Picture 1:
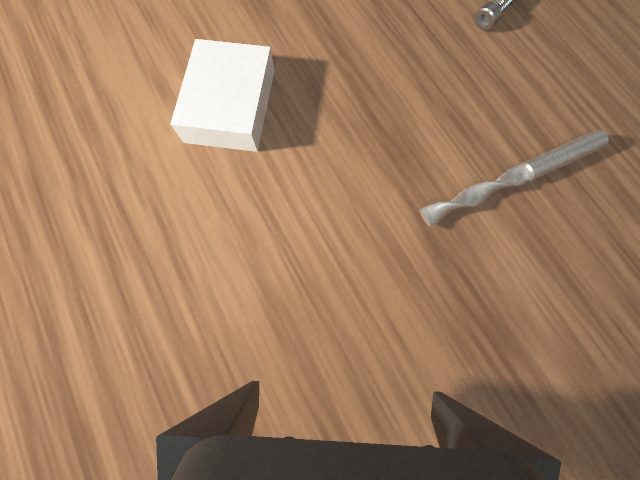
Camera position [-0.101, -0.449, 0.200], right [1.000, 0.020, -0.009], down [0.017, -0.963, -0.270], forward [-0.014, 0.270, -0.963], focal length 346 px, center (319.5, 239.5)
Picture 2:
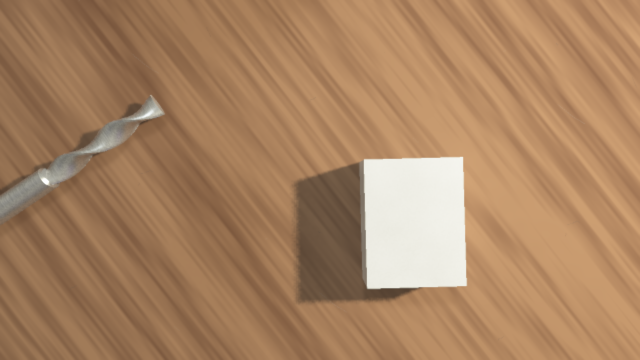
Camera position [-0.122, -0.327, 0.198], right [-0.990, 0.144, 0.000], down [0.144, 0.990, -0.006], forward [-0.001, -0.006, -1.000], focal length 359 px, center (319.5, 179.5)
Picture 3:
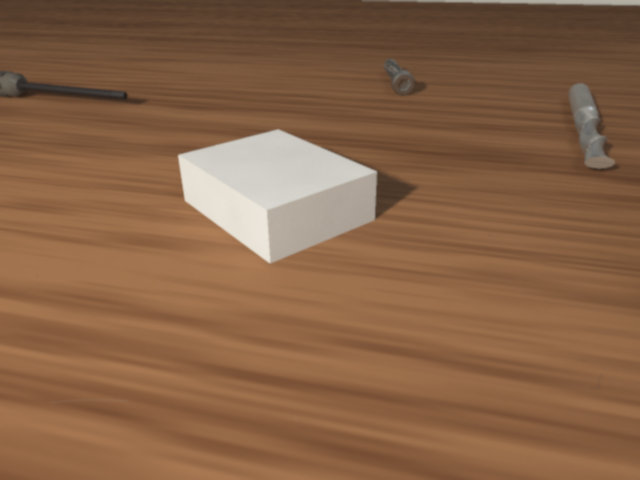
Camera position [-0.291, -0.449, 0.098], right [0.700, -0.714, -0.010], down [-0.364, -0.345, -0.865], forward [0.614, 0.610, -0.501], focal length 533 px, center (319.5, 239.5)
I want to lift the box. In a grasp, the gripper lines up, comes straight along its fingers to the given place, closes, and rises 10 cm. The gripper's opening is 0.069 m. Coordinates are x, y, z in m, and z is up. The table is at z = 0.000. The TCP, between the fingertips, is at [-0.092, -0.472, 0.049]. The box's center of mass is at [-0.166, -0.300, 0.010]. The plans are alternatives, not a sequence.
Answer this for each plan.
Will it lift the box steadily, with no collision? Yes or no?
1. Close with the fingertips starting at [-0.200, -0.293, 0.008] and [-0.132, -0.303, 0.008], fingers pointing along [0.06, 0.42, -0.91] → Yes
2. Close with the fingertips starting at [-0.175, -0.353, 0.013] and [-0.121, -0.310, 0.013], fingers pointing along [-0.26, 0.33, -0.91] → No
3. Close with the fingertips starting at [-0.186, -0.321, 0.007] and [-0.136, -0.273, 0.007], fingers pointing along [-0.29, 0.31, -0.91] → No
